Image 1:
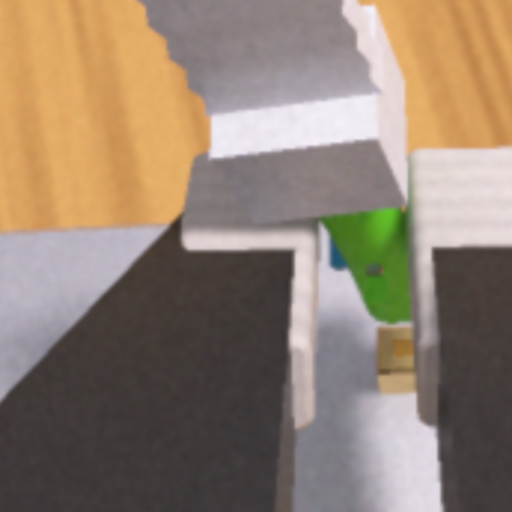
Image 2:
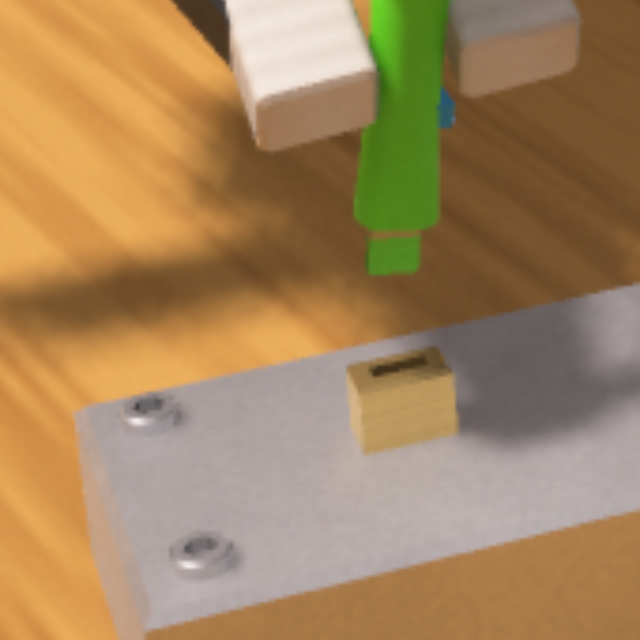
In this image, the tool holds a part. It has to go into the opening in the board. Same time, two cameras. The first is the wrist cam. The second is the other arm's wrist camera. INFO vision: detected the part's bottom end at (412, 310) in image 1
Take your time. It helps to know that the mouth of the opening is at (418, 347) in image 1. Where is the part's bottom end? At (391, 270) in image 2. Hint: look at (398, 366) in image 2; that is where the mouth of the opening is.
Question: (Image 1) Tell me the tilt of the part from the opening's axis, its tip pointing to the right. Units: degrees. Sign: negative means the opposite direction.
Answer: 8

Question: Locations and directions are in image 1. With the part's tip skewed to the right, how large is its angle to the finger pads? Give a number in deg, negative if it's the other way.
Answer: 13

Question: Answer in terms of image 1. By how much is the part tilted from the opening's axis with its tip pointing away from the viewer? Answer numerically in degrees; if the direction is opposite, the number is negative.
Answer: -1

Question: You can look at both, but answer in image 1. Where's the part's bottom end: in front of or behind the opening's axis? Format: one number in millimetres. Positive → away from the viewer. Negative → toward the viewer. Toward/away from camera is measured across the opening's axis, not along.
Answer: 0
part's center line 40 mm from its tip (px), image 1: (288, 70)
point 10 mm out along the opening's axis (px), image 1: (412, 304)
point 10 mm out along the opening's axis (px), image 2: (388, 254)
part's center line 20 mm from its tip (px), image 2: (407, 35)
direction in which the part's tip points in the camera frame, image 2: [-0.09, 0.96, 0.26]
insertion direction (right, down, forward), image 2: [0.05, 0.95, 0.31]
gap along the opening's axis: 9 mm
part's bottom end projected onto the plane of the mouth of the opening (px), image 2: (400, 366)
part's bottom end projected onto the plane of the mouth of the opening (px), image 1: (417, 346)
